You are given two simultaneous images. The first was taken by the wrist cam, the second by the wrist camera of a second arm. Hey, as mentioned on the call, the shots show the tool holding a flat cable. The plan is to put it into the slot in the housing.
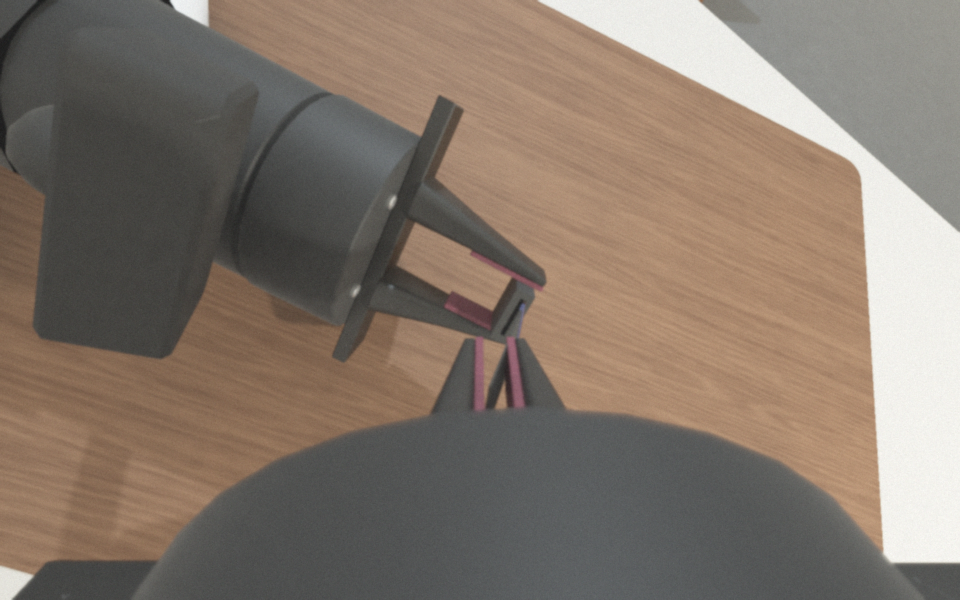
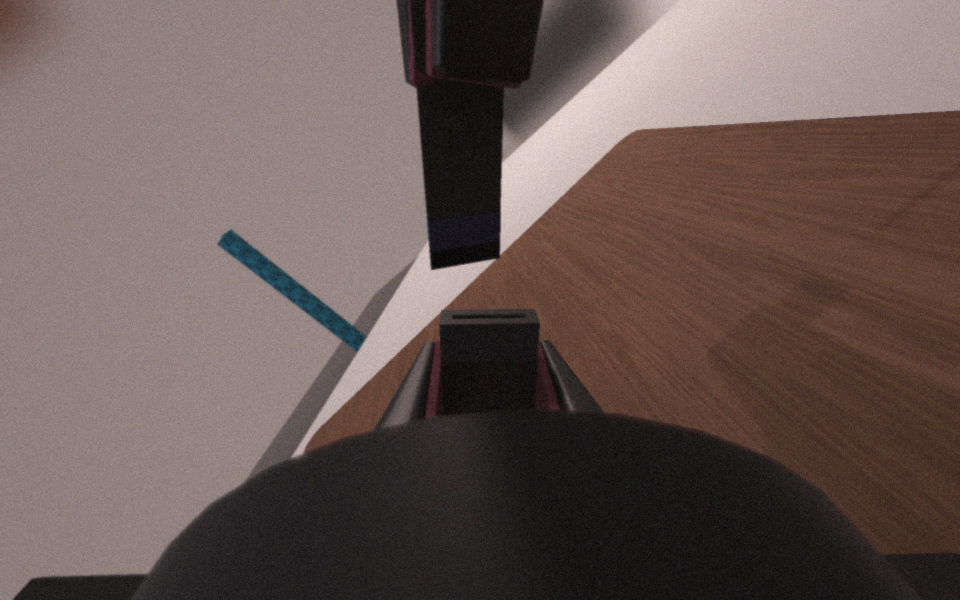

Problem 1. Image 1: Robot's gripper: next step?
Swing the flat cable's rear end 8° right and 5° away from the camera, pivoting on its tip. Twist it 19° clockwise, as seen from its rear end. Shift the flat cable 0.0030 m left and 0.0036 m away from the camera. Then push it straight in.
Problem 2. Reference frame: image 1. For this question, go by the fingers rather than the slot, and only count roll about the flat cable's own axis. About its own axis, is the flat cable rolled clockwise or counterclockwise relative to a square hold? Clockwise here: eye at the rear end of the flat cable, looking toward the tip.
clockwise
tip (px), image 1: (521, 321)
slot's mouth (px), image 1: (511, 317)
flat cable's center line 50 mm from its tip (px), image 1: (489, 404)
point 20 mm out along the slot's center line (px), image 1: (511, 344)
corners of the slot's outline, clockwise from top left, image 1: (520, 298), (524, 300), (503, 336), (499, 334)
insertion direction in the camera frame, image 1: [0.08, -0.36, 0.93]
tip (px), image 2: (466, 263)
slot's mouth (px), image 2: (488, 316)
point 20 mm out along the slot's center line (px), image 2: (489, 221)
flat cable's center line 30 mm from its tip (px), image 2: (461, 97)
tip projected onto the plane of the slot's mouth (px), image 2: (466, 314)
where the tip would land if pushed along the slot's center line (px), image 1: (520, 308)
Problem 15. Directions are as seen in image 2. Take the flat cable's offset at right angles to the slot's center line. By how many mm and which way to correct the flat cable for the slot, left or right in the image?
4.7 mm right
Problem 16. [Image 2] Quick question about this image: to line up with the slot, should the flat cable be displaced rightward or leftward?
It should be displaced rightward.
